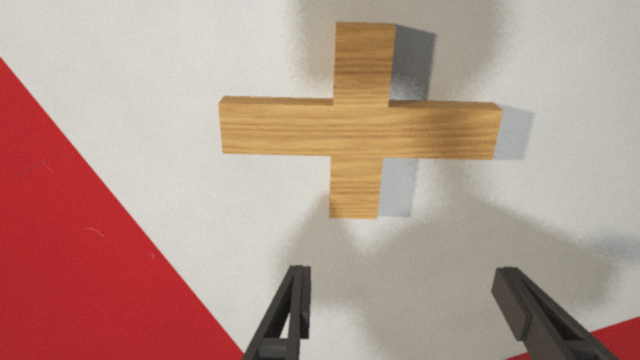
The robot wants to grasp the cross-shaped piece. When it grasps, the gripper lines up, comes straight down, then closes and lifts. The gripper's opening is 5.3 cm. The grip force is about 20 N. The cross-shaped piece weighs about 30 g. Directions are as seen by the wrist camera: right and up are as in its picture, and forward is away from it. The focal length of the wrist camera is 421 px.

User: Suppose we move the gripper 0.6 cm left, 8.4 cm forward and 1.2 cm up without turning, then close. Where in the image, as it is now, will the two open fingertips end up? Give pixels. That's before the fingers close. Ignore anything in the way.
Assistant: (302, 214) and (409, 214)

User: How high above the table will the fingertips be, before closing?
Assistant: 0.6 cm

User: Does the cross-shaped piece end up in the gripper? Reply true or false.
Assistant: true

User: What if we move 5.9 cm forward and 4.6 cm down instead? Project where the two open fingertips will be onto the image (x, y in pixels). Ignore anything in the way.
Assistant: (314, 352) and (436, 353)
